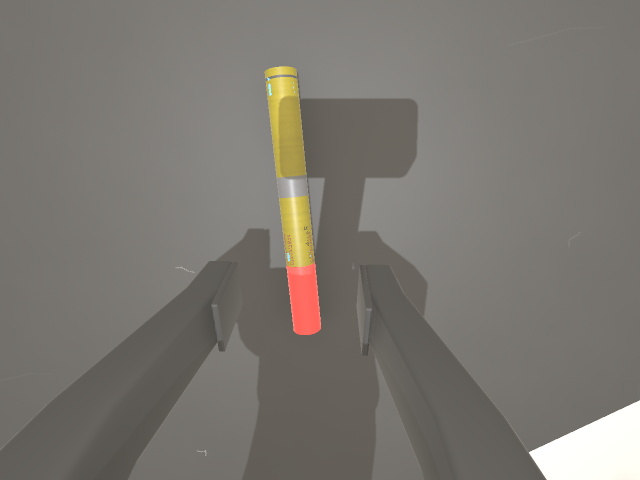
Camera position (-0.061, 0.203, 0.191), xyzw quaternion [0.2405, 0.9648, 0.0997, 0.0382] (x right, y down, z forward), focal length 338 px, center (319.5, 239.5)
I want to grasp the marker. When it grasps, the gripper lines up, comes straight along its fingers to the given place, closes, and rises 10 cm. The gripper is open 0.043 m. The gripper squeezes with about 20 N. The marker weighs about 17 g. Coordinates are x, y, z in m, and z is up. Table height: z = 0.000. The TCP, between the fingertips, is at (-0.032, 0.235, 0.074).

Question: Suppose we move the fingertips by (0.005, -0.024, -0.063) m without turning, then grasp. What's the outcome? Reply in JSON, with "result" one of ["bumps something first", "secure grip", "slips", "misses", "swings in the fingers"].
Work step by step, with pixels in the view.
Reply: Open fingertips: (239, 210) and (319, 211)
Their height above the table: 0.010 m
Way in: clear.
The fingers overlap it by 0.008 m from their tips.
Width at the pads: 0.015 m
Once gripped, the pads press on it about 5° from head-on.
Weight: about 17 g
Center of mass: (295, 210)
The pads can hold that.
Answer: {"result": "secure grip"}
